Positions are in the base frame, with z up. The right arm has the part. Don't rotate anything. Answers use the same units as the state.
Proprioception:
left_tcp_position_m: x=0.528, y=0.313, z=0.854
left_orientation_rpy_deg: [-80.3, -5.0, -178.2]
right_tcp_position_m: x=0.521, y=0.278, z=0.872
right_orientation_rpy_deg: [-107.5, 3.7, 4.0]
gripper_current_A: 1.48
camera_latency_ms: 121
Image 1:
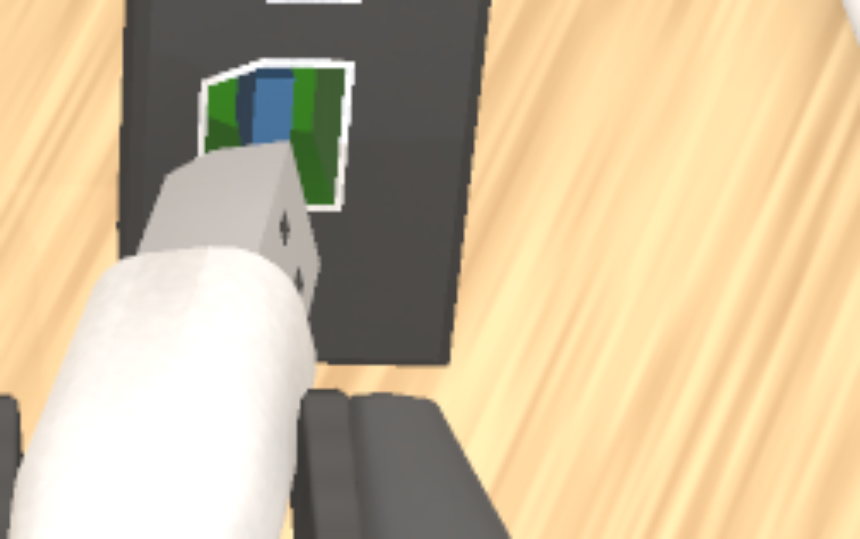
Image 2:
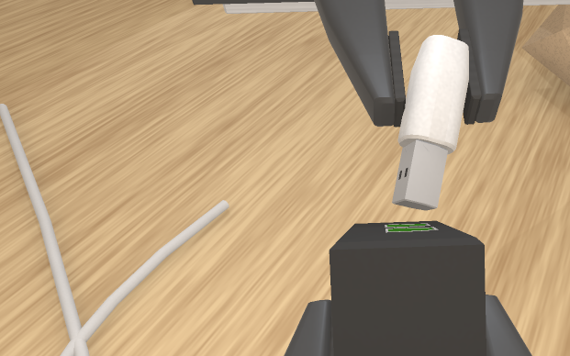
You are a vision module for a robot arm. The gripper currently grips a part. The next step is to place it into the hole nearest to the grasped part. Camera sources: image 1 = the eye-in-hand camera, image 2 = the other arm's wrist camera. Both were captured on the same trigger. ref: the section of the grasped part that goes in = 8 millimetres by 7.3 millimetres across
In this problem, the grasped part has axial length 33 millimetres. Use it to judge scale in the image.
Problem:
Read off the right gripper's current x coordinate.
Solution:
0.521
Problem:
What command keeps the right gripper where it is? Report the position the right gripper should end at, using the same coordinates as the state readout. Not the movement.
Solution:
x=0.521, y=0.278, z=0.872
